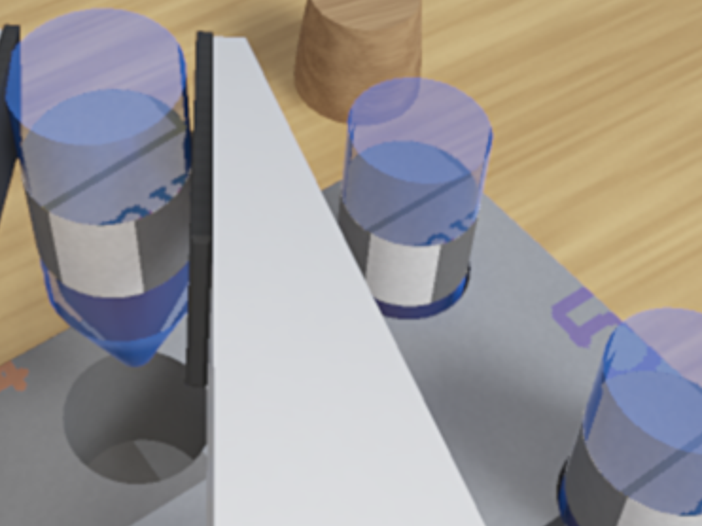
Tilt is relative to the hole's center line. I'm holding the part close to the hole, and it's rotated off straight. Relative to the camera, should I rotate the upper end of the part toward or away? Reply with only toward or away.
away
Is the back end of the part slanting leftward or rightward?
It slants leftward.
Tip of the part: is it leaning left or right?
Right.
